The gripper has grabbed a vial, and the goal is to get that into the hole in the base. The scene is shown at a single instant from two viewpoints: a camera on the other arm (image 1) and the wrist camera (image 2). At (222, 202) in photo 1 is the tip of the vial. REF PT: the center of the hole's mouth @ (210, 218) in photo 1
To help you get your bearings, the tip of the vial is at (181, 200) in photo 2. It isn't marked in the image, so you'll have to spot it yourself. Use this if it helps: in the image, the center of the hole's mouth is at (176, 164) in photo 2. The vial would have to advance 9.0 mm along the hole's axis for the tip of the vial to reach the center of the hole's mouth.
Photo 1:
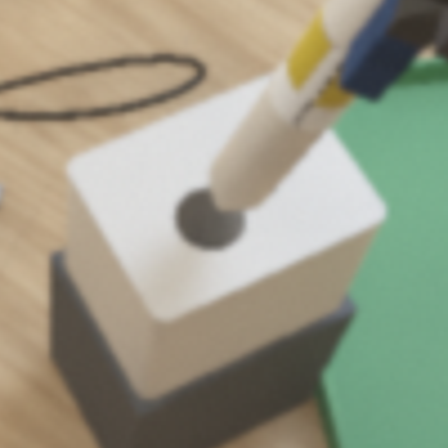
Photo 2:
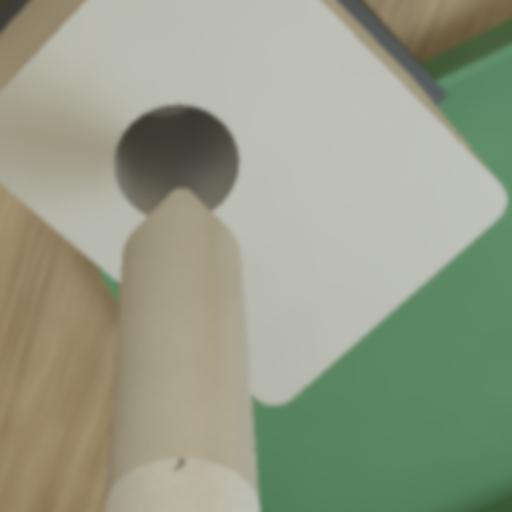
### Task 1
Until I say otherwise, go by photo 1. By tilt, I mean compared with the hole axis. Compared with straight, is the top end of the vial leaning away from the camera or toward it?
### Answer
Toward

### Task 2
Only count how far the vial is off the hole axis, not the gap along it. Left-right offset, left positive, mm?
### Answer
-2.1 mm

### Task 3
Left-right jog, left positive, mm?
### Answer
2.1 mm

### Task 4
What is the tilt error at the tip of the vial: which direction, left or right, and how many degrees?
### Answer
Left, 11°

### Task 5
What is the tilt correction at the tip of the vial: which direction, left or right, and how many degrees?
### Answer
Right, 11°

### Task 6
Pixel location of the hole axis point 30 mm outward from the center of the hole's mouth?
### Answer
(224, 157)

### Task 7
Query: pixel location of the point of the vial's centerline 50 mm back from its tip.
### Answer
(293, 113)

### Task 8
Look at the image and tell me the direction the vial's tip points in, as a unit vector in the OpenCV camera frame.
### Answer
[-0.20, 0.36, 0.91]

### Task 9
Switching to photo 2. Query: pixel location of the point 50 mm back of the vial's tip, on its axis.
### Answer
(181, 456)

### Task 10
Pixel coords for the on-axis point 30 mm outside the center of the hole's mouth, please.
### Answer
(188, 247)

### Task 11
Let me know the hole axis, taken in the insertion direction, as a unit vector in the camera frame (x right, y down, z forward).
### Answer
[-0.05, -0.41, 0.91]

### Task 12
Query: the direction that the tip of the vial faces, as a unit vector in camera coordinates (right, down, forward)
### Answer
[0.00, -0.59, 0.81]

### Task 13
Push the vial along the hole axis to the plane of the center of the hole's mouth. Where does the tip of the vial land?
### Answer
(178, 177)

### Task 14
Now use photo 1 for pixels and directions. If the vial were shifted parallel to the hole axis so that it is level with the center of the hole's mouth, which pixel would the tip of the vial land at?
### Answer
(218, 220)

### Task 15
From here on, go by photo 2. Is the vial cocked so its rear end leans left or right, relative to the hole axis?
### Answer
Left

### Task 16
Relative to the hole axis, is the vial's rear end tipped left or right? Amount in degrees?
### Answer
Left, 4°
